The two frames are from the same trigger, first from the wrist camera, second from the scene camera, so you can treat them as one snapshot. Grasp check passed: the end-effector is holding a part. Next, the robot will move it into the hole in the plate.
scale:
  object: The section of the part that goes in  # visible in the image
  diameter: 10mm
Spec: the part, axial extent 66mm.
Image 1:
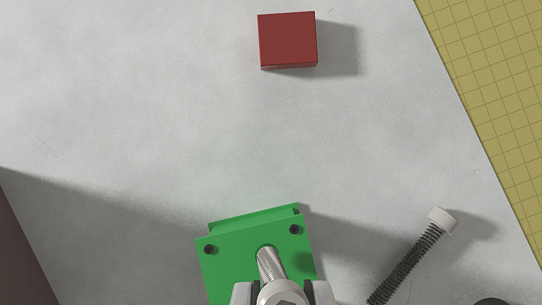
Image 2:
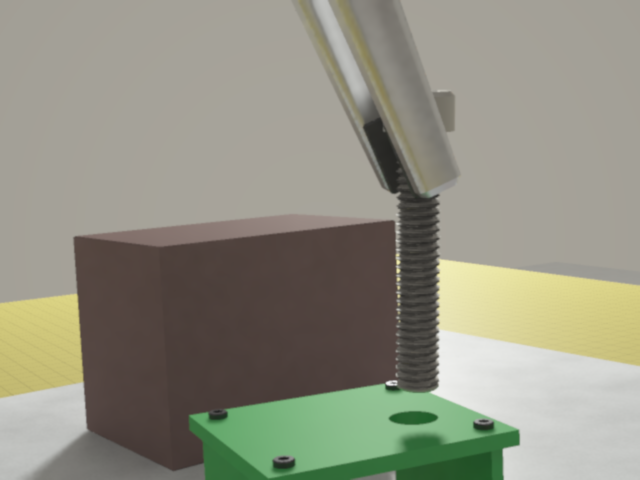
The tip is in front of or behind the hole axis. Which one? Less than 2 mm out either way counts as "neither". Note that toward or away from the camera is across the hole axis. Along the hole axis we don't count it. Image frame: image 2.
neither
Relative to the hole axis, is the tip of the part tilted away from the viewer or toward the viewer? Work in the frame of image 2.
away
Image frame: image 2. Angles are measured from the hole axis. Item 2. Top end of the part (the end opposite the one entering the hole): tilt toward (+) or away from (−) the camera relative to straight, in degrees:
4°
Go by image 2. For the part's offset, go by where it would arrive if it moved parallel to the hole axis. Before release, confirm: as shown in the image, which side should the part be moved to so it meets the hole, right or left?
Left
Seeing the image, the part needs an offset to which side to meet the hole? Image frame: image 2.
The left
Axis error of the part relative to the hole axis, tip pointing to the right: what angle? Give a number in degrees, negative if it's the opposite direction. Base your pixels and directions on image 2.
-2
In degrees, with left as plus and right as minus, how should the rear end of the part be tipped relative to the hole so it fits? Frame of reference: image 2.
+2°
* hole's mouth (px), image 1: (267, 255)
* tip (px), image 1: (267, 256)
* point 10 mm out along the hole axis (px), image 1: (267, 261)
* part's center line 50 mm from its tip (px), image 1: (279, 295)
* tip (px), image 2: (417, 386)
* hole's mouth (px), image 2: (413, 417)
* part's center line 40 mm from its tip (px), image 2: (418, 212)
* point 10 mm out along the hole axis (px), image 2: (411, 374)
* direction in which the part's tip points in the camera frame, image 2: [0.01, 0.98, 0.18]
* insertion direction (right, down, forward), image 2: [0.04, 0.99, 0.10]
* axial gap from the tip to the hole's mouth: 7.2 mm
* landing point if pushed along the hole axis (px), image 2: (418, 417)
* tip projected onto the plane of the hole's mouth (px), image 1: (267, 252)
